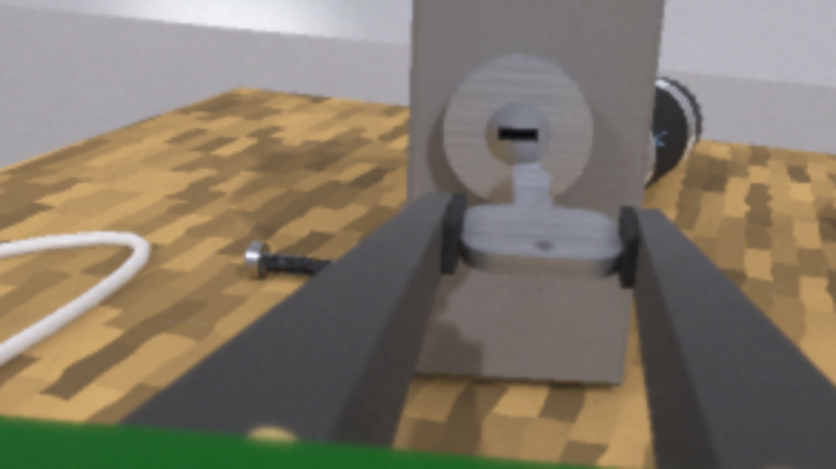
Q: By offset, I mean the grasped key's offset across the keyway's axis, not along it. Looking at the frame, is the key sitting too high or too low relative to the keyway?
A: Too low
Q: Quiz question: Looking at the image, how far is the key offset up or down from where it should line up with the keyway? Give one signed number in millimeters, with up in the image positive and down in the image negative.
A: -6 mm
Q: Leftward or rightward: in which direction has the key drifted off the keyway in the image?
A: Rightward
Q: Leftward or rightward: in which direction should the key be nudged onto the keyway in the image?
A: Leftward
